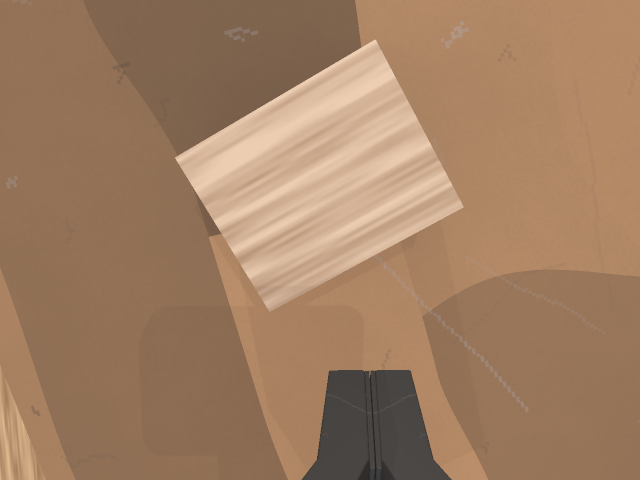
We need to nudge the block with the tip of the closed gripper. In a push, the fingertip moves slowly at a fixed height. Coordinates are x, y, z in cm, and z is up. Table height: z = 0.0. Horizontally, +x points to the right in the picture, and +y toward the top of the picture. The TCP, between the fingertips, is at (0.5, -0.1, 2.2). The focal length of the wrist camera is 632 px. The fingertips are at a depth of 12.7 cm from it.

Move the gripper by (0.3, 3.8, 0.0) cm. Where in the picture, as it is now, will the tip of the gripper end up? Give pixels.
(386, 205)

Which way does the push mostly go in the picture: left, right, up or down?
up

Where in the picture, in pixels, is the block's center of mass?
(321, 170)

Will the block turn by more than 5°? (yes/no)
yes

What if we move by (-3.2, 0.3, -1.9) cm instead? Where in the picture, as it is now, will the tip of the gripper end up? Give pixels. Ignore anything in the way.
(224, 345)
